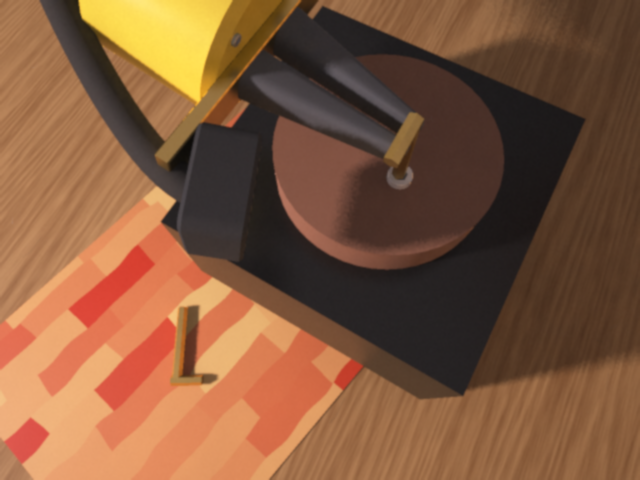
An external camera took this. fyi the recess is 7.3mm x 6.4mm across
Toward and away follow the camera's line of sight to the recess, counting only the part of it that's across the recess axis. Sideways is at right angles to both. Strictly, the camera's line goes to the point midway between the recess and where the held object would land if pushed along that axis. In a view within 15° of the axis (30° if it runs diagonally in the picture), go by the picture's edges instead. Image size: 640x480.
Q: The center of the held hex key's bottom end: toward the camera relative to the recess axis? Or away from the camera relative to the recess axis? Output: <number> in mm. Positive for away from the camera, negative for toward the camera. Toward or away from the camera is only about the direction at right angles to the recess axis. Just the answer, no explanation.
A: -1.4
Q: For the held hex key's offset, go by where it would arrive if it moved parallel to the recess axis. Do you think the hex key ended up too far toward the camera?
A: Yes
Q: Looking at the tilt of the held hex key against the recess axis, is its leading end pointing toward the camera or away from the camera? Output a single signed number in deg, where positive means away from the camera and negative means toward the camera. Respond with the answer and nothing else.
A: 8
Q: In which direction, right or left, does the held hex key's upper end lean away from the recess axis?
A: left
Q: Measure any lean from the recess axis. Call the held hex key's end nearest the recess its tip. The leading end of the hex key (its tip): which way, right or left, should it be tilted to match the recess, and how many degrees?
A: Left, 2°
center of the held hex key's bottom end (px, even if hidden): (398, 173)
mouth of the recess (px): (400, 174)
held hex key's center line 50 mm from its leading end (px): (411, 125)
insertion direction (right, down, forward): [0.01, 0.35, 0.94]
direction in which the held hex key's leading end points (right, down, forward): [0.09, 0.23, 0.97]
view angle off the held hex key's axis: 22°
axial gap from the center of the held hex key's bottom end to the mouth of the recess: 2.2 mm
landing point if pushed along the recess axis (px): (397, 175)
